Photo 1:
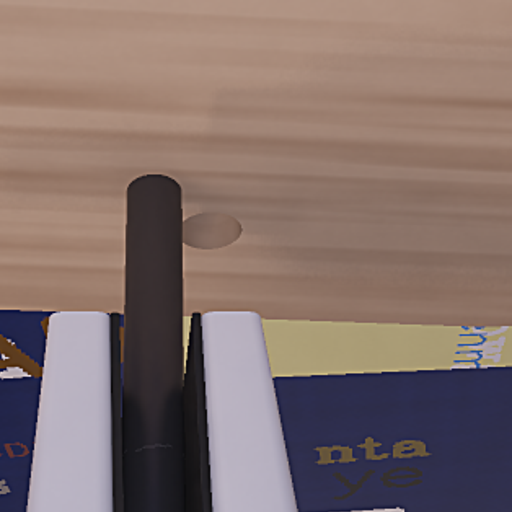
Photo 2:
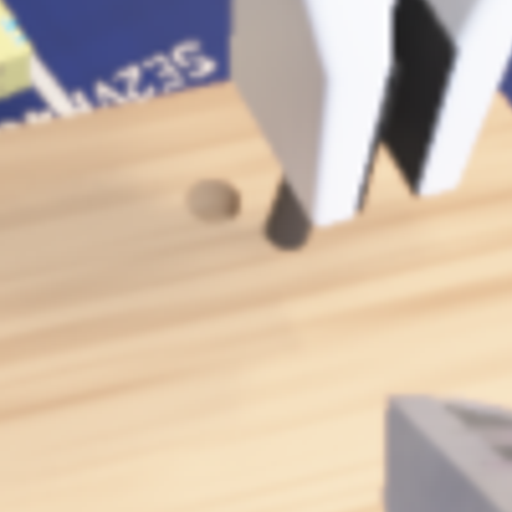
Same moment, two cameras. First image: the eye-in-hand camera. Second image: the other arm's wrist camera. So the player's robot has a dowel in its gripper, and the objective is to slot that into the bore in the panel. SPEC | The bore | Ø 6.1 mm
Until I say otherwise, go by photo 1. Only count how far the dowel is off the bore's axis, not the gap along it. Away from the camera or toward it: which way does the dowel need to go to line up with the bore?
away
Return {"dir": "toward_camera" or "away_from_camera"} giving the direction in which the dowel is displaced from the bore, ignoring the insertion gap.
{"dir": "toward_camera"}
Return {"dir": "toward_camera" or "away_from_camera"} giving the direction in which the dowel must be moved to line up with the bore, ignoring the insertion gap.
{"dir": "away_from_camera"}
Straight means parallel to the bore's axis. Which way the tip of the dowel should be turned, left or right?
It should be turned to the left.
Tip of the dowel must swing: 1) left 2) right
1
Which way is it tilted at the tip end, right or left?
right
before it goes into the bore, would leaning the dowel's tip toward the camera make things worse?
no
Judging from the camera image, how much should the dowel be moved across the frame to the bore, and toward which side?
4.9 mm toward the right
